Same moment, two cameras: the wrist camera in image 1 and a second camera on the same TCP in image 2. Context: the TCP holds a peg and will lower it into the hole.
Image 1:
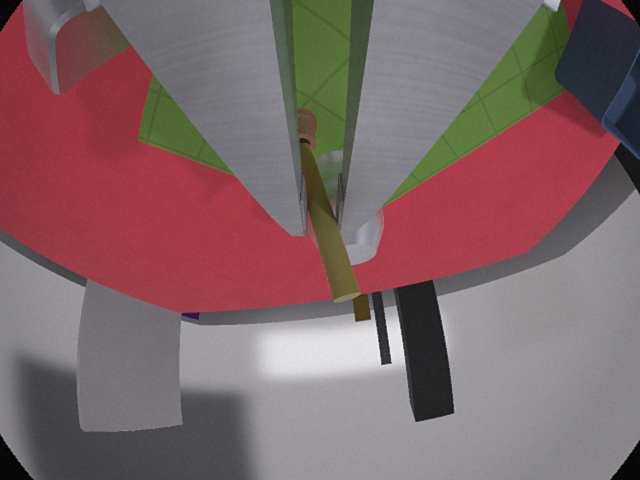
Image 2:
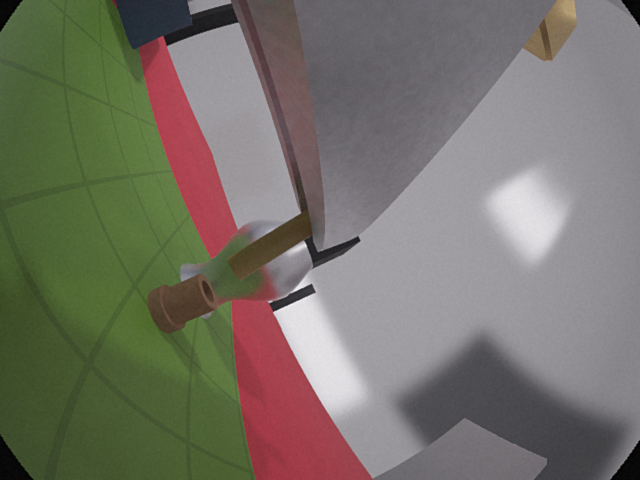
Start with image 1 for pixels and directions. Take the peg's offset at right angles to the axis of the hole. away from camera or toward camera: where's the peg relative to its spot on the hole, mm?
toward camera, 8.8 mm

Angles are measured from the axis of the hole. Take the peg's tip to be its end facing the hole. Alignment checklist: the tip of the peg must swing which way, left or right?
right
